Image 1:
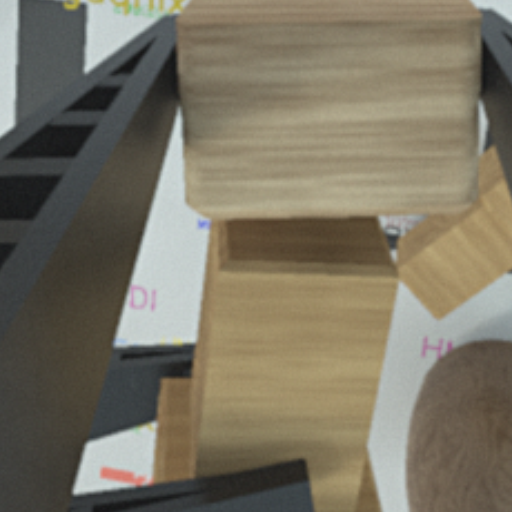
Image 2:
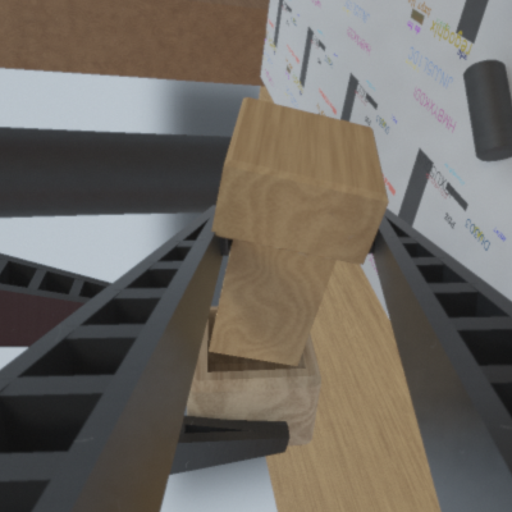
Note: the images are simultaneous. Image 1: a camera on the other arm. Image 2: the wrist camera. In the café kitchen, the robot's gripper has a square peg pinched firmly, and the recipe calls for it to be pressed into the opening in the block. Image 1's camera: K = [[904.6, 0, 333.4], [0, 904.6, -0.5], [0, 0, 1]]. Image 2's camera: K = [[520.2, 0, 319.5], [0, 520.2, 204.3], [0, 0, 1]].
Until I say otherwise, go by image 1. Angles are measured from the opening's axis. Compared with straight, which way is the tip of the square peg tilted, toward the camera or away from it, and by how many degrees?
Toward the camera, 6.9°
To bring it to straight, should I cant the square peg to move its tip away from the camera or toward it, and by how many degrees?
Tip away from the camera, 6.9°
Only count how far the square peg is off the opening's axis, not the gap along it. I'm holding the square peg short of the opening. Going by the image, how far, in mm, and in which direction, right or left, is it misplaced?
5 mm, left
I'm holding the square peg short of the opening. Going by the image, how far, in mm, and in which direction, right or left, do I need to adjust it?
5 mm, right
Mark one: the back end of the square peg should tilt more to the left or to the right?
right
